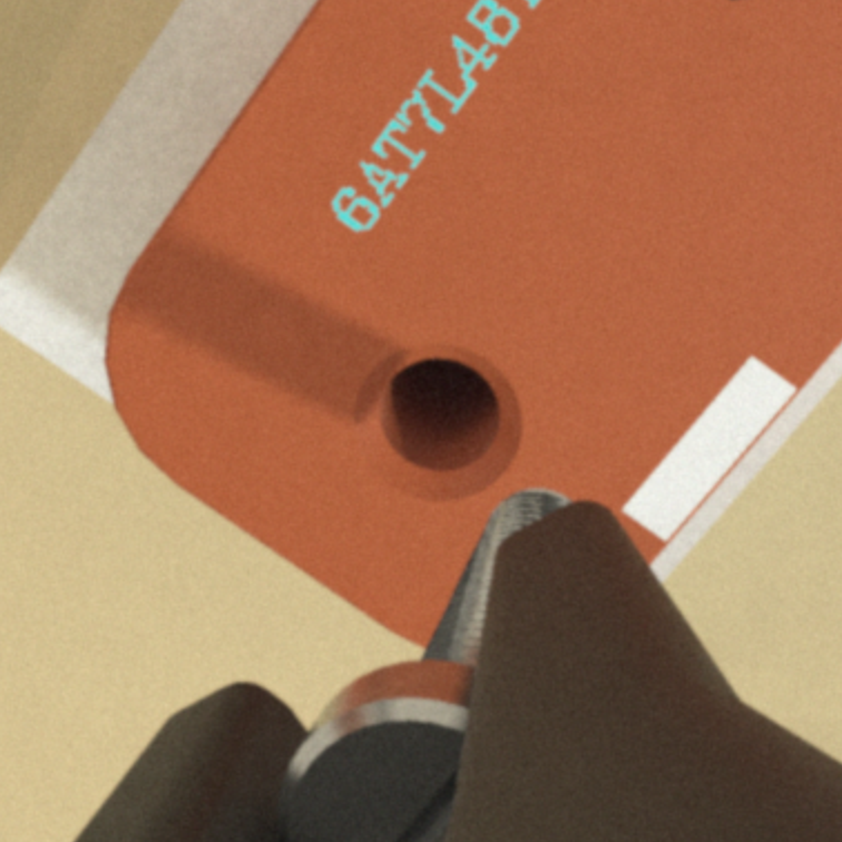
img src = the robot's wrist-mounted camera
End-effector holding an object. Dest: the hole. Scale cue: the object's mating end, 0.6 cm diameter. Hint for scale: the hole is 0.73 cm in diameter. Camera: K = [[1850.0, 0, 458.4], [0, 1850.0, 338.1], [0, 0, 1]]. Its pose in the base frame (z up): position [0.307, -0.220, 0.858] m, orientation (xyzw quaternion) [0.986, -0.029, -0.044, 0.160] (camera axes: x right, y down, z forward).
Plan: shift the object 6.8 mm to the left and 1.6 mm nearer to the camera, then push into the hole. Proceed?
Not yet. Tilt the object's tail end 6° to the right and 3° further from the camera, pivoting on its tip. Then make that move, and push it straight in.

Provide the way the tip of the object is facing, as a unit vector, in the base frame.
[0.10, -0.08, -0.99]

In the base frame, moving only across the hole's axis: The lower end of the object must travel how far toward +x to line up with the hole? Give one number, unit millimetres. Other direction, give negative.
-6.3

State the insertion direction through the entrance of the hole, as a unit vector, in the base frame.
[0.00, 0.00, -1.00]

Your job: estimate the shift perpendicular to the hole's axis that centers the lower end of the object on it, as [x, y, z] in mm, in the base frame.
[-6.3, 3.0, 0.0]
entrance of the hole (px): (437, 423)
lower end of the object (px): (540, 536)
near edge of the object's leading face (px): (548, 487)
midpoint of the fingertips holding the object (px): (458, 732)
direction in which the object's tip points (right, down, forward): [0.18, -0.24, 0.95]
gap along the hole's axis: 10.2 mm
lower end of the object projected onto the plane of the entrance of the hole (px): (546, 465)
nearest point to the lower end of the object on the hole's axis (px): (421, 490)
